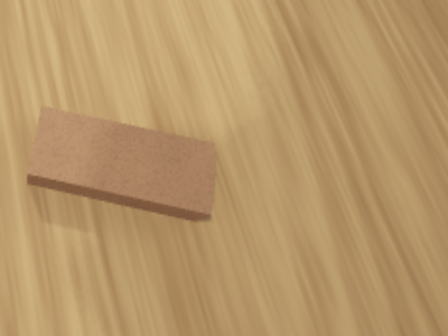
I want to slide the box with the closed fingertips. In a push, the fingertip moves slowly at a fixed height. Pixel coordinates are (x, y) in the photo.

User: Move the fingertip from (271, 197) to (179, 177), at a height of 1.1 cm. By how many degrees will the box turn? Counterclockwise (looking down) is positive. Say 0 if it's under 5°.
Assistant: 0
